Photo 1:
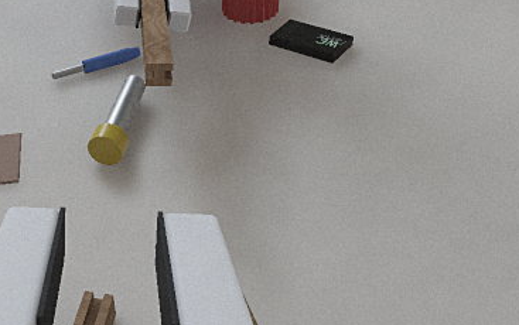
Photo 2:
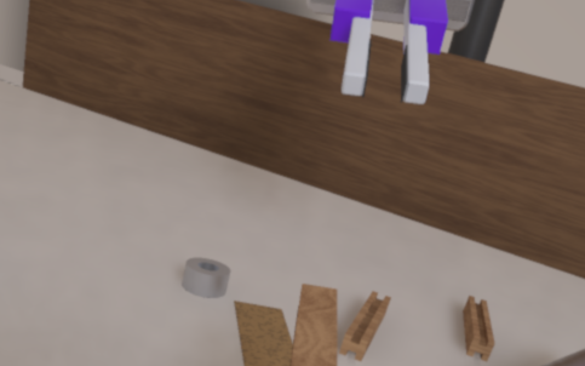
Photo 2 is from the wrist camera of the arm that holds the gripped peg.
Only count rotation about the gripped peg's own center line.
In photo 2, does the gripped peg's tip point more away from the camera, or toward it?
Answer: away

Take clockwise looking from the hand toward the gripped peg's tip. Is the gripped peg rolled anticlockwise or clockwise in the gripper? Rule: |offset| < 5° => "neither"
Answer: clockwise
